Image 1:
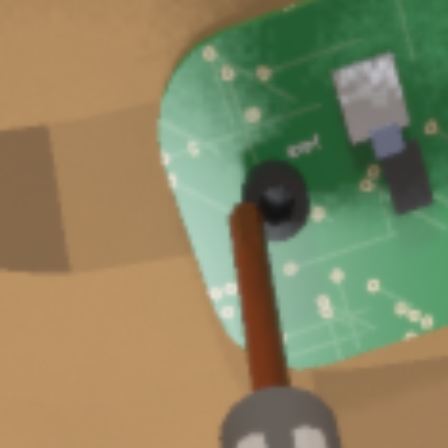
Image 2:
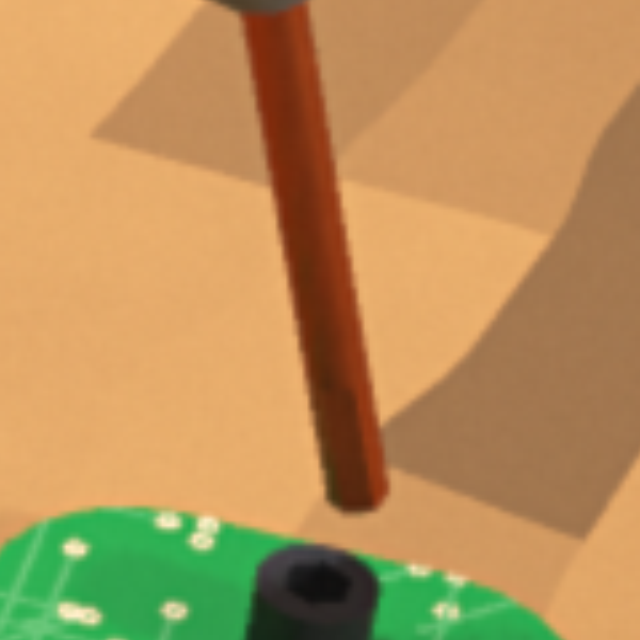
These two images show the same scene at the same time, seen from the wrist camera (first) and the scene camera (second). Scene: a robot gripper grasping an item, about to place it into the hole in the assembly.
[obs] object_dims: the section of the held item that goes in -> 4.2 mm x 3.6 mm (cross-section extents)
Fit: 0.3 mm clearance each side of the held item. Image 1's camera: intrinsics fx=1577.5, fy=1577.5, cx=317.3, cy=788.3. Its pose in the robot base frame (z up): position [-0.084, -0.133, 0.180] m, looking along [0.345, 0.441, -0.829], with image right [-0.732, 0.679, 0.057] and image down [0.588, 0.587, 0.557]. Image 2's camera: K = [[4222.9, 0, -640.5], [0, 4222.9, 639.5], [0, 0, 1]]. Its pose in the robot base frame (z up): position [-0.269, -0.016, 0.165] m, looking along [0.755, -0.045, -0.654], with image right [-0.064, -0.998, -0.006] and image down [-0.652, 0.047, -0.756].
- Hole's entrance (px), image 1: x=275, y=206
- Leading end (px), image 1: x=245, y=215
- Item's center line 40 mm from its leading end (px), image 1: x=277, y=427
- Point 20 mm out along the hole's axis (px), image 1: x=282, y=252
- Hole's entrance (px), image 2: x=317, y=582
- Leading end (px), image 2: x=359, y=501
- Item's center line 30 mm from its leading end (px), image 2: x=291, y=108
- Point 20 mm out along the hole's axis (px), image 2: x=362, y=343
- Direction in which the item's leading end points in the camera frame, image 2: [0.27, 0.81, 0.52]
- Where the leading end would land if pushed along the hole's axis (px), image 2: x=348, y=555
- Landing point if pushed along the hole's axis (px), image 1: x=244, y=205

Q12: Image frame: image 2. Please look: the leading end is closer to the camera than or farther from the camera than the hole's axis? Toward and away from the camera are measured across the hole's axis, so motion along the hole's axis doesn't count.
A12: Farther

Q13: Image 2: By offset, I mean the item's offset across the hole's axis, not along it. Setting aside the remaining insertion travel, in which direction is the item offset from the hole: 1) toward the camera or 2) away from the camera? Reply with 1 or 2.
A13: 2

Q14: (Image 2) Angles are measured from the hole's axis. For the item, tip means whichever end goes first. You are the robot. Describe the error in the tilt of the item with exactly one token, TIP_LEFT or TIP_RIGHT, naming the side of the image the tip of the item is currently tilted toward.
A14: TIP_RIGHT

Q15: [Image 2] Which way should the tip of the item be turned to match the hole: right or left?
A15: Left

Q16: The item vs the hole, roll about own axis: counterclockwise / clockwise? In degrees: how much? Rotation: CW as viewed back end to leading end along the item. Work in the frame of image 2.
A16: Clockwise, 18 deg

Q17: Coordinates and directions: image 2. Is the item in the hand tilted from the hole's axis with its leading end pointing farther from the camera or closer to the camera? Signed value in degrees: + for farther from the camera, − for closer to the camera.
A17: -4

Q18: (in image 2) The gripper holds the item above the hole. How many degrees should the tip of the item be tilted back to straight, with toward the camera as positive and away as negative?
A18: -4°

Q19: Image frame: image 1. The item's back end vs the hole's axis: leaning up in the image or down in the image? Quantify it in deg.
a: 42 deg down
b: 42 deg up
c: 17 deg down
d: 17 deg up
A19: c
